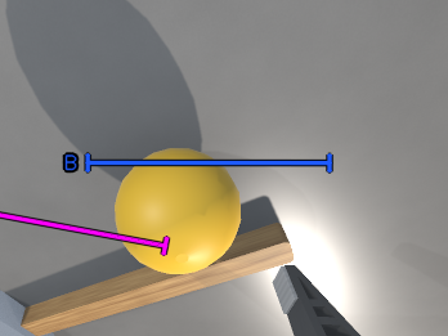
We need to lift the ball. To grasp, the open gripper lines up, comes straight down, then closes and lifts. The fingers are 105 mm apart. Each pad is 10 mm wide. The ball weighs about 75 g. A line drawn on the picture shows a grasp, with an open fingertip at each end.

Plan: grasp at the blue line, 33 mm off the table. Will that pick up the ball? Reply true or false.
false
